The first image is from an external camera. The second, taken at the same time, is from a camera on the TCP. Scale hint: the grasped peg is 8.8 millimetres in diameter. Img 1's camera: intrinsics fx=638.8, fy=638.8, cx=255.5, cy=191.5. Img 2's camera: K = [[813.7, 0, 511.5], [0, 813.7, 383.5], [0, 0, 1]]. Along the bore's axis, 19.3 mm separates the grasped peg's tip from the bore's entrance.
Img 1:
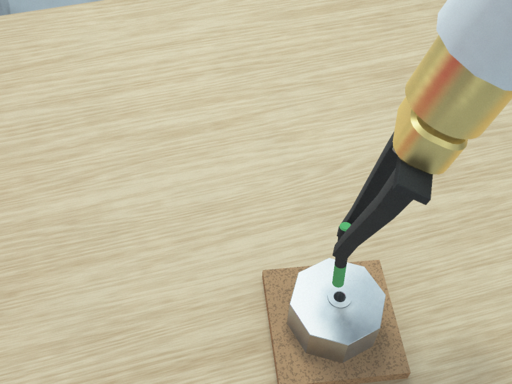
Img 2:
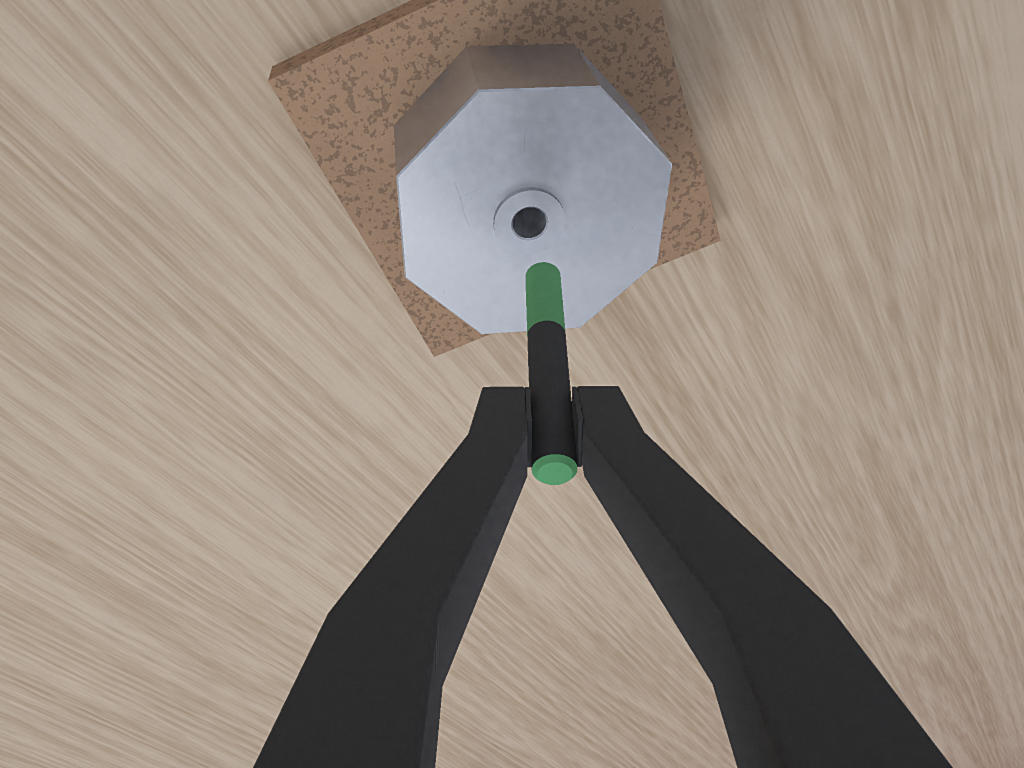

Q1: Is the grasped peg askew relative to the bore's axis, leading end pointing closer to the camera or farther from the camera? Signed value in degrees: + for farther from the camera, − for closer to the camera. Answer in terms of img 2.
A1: -2
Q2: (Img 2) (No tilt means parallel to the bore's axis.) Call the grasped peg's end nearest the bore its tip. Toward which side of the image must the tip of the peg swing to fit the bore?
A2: Left
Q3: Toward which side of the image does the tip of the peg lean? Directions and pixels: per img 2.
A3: Right
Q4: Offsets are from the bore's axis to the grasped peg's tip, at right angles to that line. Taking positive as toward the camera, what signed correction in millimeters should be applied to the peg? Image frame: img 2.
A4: +3.9 mm
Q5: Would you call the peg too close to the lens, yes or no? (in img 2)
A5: No
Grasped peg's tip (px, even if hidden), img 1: (337, 283)
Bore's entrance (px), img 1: (339, 296)
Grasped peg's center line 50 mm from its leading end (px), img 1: (343, 240)
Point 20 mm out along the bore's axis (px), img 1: (343, 283)
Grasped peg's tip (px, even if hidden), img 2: (542, 274)
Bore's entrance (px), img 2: (529, 223)
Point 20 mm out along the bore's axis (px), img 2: (541, 262)
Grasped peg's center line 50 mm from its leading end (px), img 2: (551, 416)
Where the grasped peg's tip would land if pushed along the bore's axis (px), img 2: (531, 236)
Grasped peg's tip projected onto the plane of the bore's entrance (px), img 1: (334, 295)
